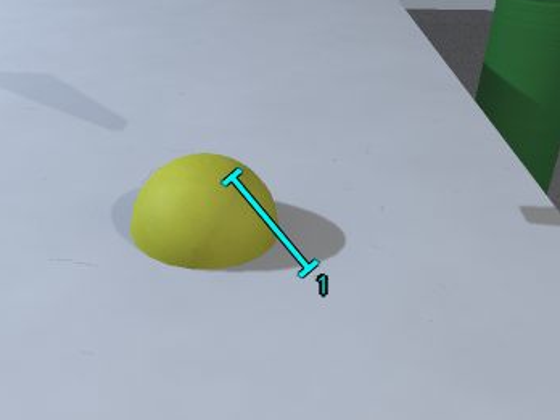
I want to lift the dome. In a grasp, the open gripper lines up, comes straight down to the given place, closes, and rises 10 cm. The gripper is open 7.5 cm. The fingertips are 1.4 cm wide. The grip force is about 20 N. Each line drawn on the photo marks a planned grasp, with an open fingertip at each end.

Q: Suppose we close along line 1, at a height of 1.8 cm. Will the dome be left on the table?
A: Yes.
